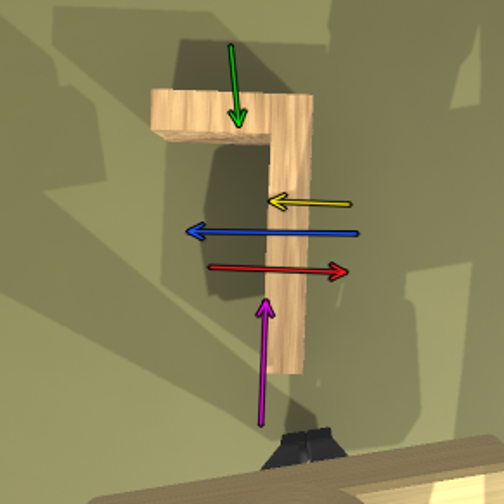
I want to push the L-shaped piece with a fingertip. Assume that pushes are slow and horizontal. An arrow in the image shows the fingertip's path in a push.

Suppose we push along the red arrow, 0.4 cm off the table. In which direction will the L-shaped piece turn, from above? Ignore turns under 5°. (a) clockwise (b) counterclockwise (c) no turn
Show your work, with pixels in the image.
The push goes from [210, 267] to [345, 272].
In the image, it goes mostly right.
The center of mass is at [267, 199].
The push's line passes below the center of mass.
Pushing right, below the center of mass, turns it counterclockwise.
Answer: b
